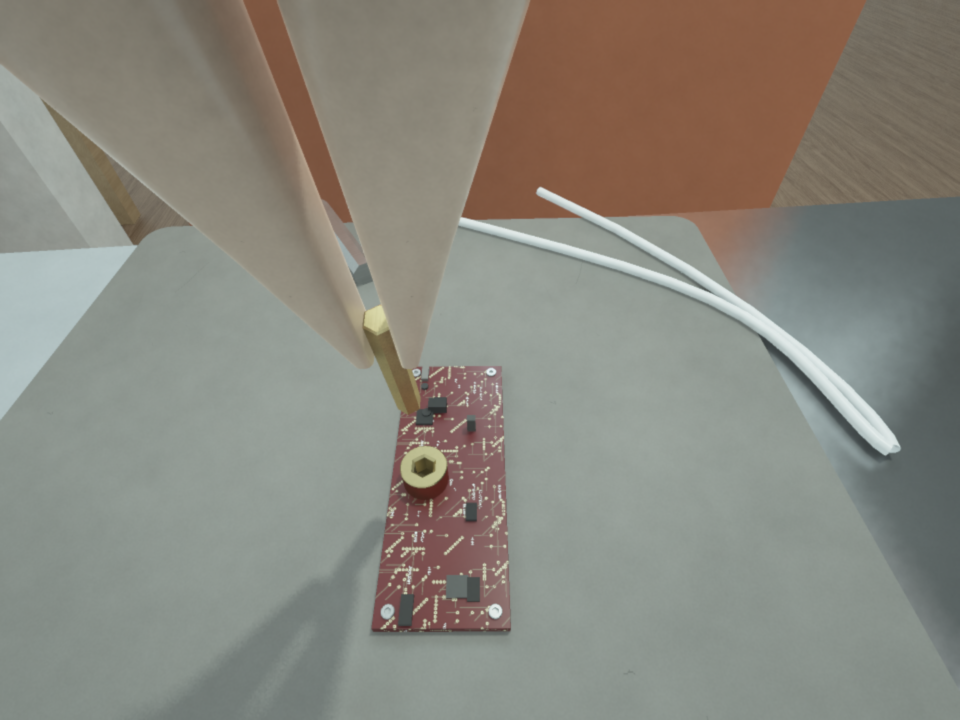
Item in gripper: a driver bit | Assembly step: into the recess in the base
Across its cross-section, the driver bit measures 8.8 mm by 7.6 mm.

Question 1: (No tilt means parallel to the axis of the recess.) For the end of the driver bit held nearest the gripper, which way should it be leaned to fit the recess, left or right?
right

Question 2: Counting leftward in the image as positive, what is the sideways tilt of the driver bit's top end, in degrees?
3°

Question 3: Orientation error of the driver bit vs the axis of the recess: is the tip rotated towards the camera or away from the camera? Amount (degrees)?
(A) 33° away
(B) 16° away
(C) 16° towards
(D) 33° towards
B

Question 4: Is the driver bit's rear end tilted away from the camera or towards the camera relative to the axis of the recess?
towards

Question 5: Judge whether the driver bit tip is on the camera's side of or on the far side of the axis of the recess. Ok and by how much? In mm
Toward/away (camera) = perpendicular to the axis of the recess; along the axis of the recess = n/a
camera's side, 3 mm

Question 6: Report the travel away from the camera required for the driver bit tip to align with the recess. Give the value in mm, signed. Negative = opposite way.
3
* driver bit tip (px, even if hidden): (409, 403)
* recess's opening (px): (423, 465)
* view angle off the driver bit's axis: 22°
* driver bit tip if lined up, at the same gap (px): (410, 396)
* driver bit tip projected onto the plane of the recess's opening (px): (423, 471)
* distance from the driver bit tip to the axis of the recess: 3 mm
